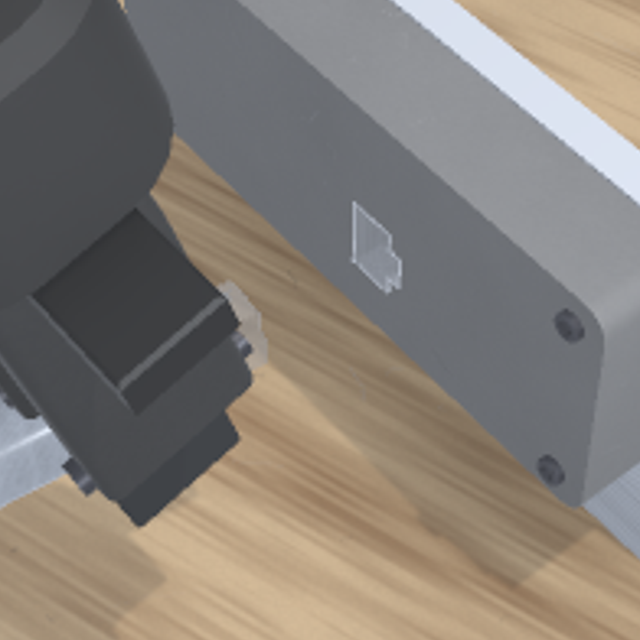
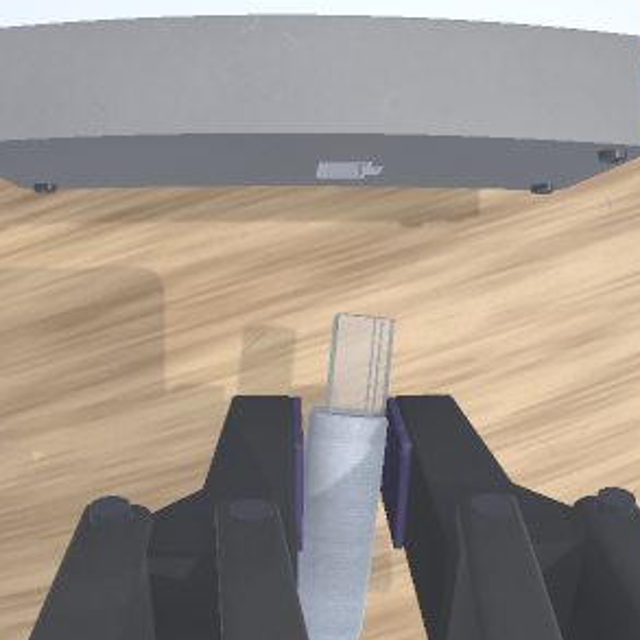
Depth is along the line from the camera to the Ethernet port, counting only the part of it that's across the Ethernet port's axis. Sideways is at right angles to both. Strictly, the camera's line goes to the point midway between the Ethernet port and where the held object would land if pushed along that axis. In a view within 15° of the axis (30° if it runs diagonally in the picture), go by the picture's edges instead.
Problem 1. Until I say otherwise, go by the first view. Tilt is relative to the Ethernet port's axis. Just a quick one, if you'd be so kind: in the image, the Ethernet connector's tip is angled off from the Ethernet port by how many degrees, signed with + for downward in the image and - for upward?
+5°

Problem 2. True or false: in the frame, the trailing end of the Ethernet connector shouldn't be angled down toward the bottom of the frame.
False

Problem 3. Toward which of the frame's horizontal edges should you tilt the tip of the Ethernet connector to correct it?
Toward the top edge

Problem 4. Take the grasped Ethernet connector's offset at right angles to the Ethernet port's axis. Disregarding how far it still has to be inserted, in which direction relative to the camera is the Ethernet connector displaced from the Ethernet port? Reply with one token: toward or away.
toward

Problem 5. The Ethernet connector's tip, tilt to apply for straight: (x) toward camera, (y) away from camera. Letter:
y

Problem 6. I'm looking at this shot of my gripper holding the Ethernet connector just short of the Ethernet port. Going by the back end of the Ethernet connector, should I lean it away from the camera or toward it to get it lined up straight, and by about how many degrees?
Toward the camera, 2°
